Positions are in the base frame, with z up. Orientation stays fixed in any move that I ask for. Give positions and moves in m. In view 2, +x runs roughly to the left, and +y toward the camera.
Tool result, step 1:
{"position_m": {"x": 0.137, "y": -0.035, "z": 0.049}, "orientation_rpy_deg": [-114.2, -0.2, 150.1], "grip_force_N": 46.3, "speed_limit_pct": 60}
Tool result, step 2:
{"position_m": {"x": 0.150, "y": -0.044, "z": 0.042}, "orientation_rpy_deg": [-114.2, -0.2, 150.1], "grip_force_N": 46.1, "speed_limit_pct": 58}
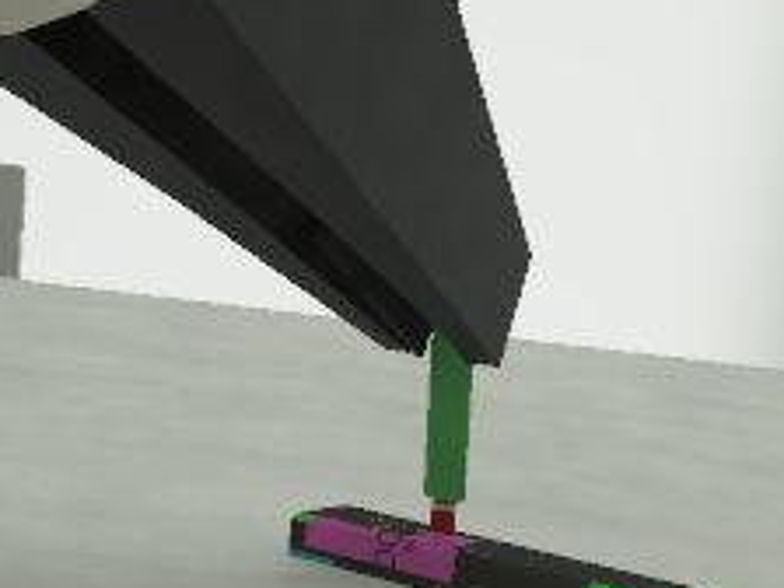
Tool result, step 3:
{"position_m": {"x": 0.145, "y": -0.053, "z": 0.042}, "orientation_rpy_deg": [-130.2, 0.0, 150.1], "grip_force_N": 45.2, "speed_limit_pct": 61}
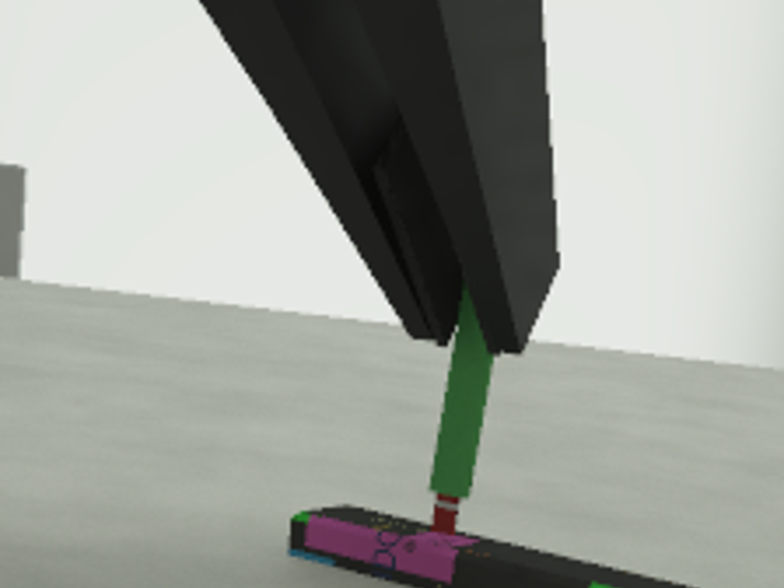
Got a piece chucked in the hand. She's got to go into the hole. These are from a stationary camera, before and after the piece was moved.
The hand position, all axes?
{"x": 0.145, "y": -0.053, "z": 0.042}
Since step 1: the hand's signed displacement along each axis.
{"x": 0.008, "y": -0.018, "z": -0.007}
